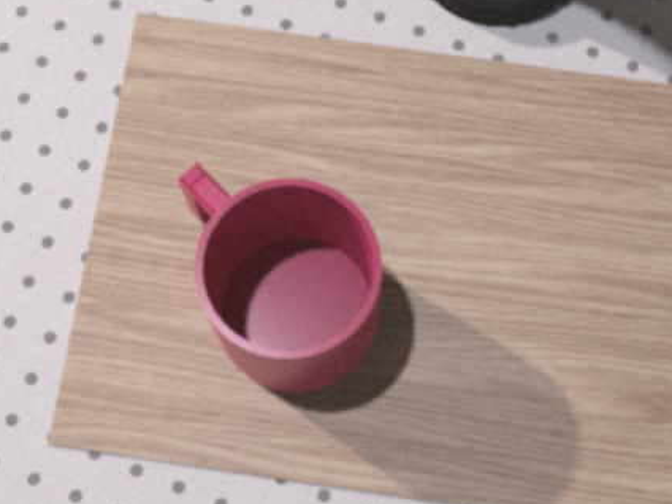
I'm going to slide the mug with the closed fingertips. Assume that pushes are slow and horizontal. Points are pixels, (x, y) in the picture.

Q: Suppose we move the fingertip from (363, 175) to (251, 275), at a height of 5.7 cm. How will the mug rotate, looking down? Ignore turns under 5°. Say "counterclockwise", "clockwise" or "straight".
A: counterclockwise
